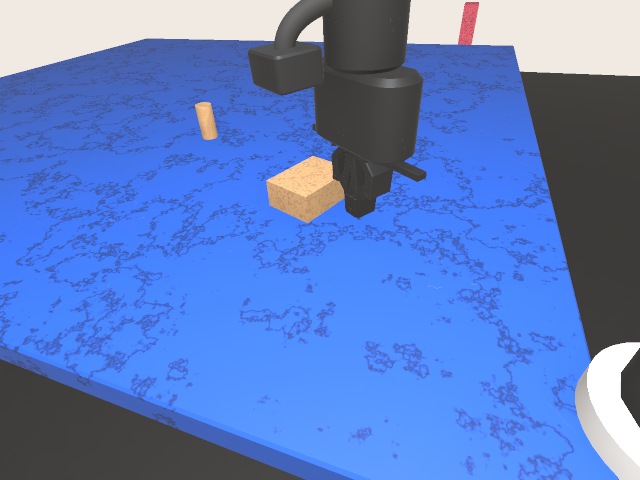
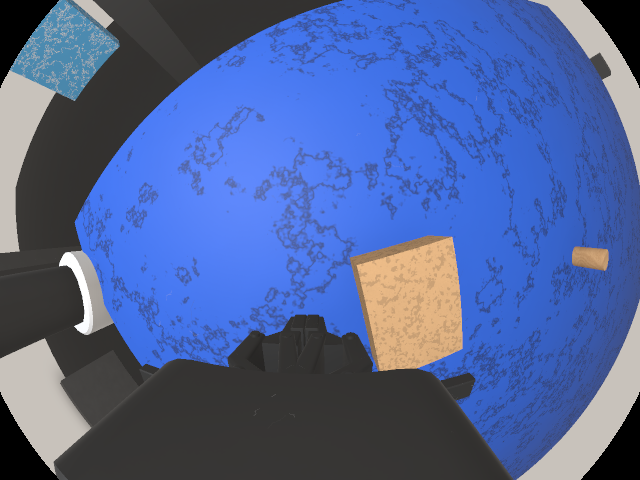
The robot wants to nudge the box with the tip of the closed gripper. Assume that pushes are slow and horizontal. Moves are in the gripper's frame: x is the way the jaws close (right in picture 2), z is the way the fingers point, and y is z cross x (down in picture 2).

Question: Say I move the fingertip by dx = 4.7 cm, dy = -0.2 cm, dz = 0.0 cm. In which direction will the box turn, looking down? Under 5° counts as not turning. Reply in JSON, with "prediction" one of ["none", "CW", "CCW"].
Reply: {"prediction": "CCW"}
